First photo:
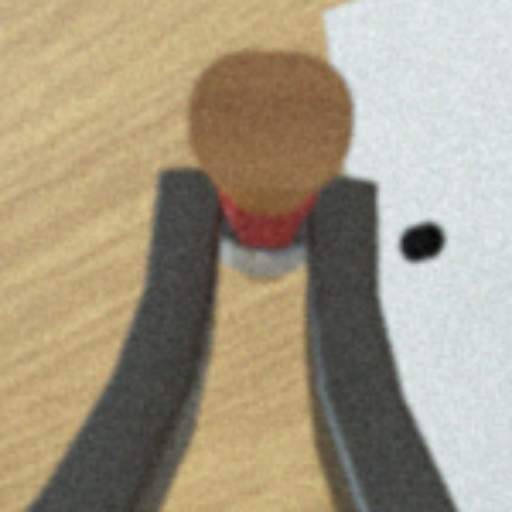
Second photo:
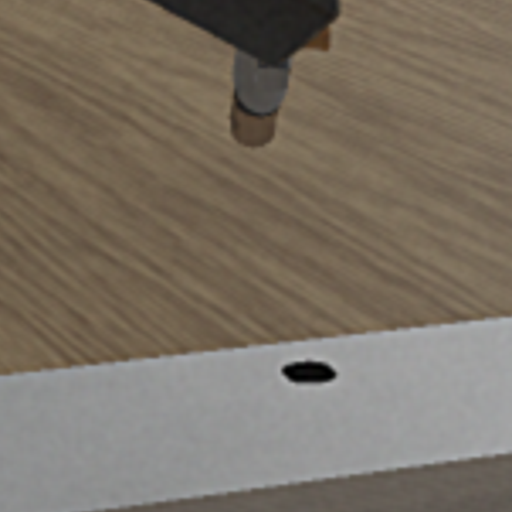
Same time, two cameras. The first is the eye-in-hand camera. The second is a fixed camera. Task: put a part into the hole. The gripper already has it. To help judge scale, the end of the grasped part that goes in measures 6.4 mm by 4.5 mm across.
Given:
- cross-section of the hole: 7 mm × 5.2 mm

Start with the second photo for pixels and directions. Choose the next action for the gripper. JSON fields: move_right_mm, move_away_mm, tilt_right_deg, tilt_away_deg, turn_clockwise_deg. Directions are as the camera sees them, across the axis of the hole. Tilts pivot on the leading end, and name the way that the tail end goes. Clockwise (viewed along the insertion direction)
{"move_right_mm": 5.6, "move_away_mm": -7.9, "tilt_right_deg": -7, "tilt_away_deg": 34, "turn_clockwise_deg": -10}

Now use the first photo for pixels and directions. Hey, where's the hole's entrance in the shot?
(422, 242)

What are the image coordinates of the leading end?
(263, 265)

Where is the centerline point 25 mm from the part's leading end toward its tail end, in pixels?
(265, 219)

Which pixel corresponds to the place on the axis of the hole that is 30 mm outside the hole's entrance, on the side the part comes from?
(294, 212)

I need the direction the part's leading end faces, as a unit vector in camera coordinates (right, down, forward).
[0.06, 0.23, 0.97]

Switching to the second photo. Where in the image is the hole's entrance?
(309, 372)

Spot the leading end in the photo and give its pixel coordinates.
(251, 125)

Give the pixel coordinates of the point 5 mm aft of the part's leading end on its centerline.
(257, 92)

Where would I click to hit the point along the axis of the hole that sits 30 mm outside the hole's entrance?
(307, 82)

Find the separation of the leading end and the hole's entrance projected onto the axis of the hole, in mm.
23.8

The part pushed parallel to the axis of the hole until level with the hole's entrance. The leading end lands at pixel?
(253, 347)

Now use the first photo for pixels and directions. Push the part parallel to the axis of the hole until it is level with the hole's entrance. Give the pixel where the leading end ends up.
(364, 283)
